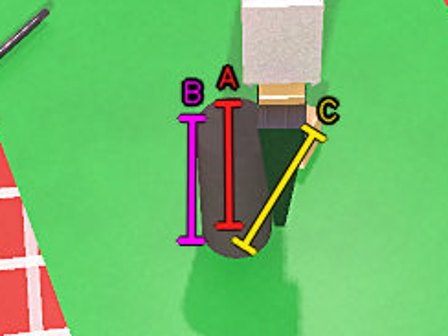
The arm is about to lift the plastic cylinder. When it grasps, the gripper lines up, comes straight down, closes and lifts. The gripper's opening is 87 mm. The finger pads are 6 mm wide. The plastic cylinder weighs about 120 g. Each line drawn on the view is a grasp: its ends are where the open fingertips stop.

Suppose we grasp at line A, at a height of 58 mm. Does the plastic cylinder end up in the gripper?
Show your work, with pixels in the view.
Open fingertips: (228, 103) and (229, 225)
Way in: clear.
The fingers overlap it by 41 mm from their tips.
Width at the pads: 41 mm
Once gripped, the pads press on it head-on.
Weight: about 120 g
Center of mass: (235, 180), 3 mm horizontally from the middle of where it's gripped
The pads can hold that.
Answer: Yes
